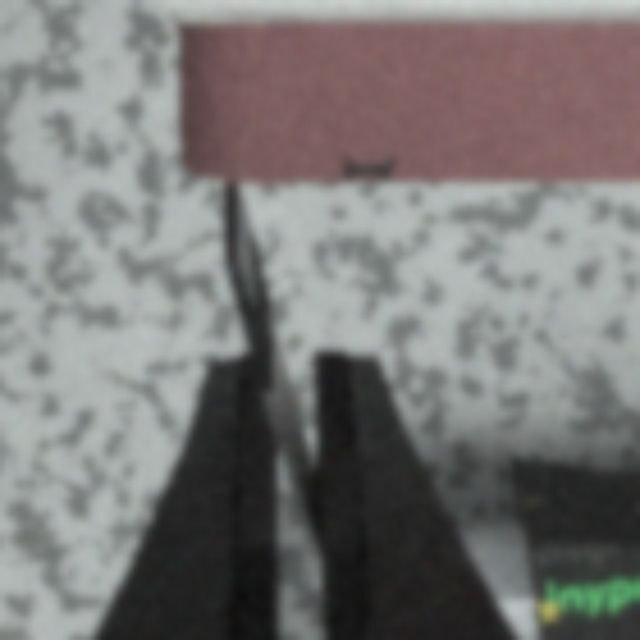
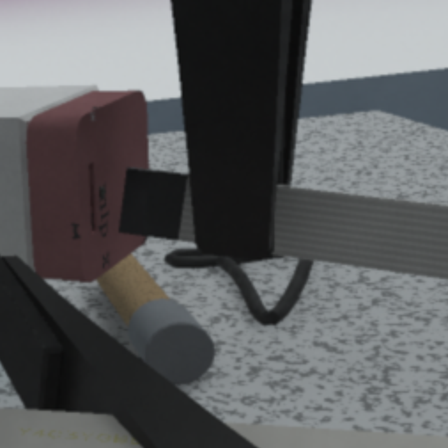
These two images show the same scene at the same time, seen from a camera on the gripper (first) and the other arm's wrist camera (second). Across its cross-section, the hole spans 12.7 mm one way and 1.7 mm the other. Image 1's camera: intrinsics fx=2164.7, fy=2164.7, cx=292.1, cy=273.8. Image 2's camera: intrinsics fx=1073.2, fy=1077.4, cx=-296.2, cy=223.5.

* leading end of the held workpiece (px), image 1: (230, 216)
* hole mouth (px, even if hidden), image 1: (285, 109)
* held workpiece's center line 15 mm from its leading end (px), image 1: (283, 405)
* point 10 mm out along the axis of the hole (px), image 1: (286, 255)
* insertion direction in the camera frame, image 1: [0.00, -0.94, -0.34]
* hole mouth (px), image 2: (92, 198)
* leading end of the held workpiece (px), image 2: (122, 199)
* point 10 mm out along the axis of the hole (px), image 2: (147, 200)
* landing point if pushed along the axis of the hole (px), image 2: (84, 198)
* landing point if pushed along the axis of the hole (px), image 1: (229, 113)
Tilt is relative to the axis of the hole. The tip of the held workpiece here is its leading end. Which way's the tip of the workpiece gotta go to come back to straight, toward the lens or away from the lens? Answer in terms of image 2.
Away
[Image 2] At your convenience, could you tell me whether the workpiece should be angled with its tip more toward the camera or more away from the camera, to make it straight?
Away
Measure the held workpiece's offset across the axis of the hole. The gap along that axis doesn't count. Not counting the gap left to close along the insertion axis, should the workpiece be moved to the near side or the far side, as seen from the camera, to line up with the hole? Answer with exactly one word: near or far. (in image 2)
far
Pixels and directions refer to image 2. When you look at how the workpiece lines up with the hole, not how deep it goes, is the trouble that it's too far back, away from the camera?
No
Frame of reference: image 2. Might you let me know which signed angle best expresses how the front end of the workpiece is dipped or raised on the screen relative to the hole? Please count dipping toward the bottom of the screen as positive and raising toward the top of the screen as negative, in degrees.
-5.3°
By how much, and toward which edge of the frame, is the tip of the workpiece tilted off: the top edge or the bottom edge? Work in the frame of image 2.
5.3° toward the top edge
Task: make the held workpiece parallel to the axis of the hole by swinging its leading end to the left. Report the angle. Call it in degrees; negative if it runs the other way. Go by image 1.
-13.0
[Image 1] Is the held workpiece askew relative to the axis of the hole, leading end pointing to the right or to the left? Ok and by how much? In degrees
left, 13.0 deg
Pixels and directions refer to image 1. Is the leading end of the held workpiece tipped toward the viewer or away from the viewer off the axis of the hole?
toward
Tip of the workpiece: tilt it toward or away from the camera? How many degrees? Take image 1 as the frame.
Away, 9.1°
